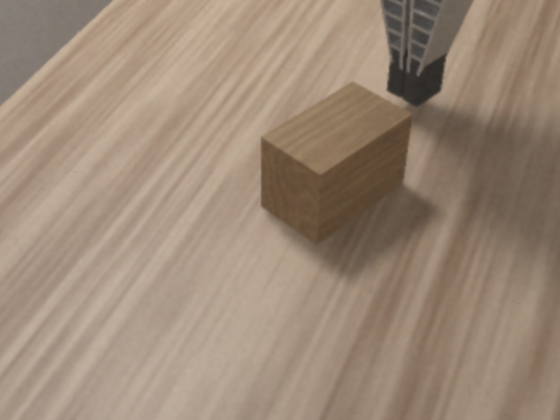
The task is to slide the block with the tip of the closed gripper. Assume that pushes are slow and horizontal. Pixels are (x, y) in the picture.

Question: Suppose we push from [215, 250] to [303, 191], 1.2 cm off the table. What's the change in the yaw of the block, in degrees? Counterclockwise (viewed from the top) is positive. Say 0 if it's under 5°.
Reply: 0
